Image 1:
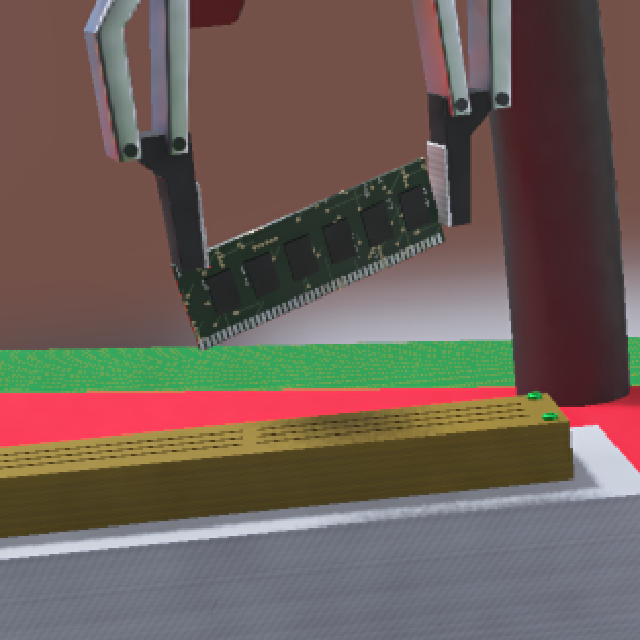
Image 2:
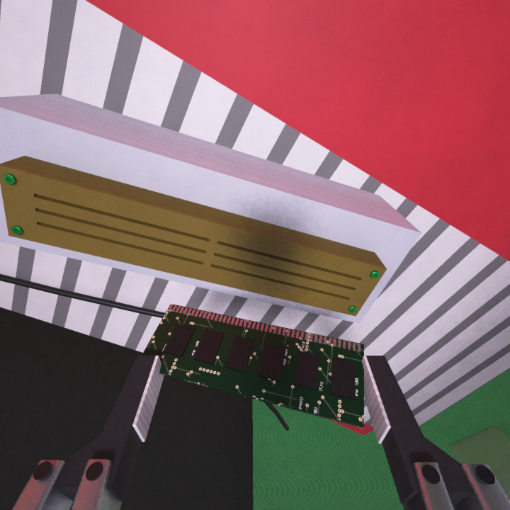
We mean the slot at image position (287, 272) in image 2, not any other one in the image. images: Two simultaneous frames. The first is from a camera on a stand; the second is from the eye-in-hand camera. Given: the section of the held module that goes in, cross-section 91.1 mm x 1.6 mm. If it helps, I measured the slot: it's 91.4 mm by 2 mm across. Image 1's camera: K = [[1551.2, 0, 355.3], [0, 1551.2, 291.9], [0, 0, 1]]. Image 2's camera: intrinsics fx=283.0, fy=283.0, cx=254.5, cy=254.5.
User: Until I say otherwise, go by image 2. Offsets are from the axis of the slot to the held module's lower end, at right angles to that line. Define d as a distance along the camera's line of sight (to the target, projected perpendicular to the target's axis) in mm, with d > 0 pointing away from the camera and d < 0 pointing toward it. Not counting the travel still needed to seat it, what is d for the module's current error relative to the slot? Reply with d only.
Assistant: -6.4
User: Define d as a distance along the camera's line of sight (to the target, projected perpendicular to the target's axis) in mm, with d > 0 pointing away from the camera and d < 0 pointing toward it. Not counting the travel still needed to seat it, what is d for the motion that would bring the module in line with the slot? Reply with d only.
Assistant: 6.4
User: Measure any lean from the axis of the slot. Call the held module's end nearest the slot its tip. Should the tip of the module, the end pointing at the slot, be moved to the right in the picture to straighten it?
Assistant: No
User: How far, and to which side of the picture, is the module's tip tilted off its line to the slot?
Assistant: 17.3° to the right
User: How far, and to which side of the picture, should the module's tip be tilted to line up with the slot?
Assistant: 17.3° to the left
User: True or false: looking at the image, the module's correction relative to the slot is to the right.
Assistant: True
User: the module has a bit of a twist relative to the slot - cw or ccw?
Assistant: ccw
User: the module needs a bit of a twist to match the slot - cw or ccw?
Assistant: cw
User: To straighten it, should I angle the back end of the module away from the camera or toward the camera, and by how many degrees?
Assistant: Toward the camera, 12.8 degrees
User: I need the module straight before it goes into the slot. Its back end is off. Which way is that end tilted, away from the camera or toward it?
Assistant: Away from the camera.
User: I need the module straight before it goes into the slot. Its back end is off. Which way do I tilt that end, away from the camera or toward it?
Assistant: Toward the camera.
